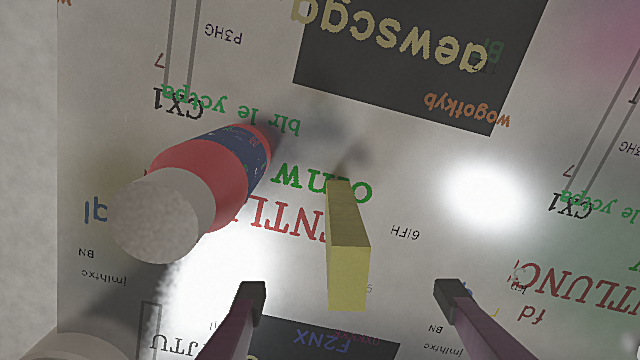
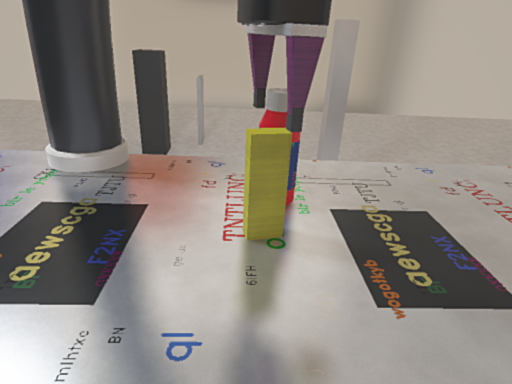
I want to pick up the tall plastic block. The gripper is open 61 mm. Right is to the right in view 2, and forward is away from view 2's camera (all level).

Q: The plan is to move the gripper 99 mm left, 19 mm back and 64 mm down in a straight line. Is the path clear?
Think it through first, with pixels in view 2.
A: Path of the gripper's tip: [274, 117] to [135, 203]
Height above the table: 96 mm to 33 mm
Nothing is in the way.
Answer: Yes.
